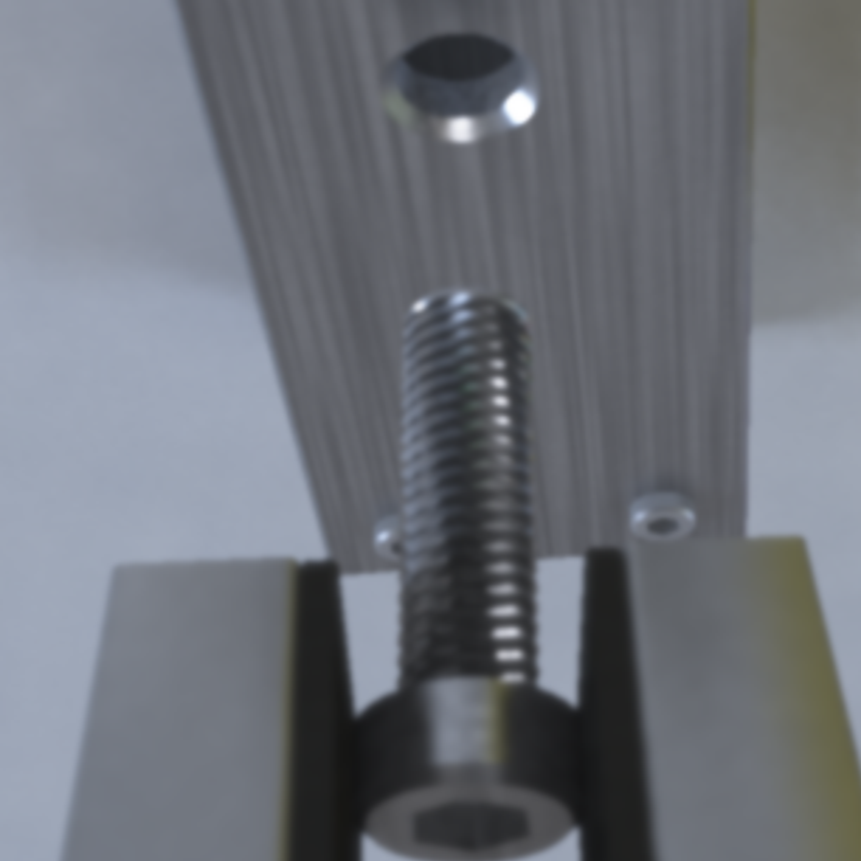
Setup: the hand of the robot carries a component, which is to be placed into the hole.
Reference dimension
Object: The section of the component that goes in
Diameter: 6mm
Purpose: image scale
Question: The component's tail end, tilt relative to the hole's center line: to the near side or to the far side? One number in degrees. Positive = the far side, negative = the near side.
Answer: 1
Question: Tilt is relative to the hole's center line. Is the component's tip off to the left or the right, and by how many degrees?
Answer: The right, 2°
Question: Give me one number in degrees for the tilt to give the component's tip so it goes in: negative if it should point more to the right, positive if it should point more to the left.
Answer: +2°
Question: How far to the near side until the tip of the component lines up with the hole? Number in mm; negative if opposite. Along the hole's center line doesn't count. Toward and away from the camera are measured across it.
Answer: 4
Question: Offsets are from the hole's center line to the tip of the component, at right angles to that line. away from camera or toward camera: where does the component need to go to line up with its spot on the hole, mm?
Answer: toward camera, 4 mm
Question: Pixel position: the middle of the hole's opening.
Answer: [459, 88]
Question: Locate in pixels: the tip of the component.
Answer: [467, 322]
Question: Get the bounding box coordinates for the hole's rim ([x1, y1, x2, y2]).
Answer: [395, 44, 524, 130]
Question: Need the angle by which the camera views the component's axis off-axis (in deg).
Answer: 55 deg
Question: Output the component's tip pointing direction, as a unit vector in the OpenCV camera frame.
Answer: [-0.03, -0.76, 0.64]
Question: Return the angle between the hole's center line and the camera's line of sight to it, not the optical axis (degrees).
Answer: 48 deg
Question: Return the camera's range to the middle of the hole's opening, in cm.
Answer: 10.4 cm
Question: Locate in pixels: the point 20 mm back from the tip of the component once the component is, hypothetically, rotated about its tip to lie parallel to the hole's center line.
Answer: [482, 728]
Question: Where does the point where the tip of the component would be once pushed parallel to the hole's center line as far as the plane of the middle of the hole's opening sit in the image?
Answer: [460, 137]
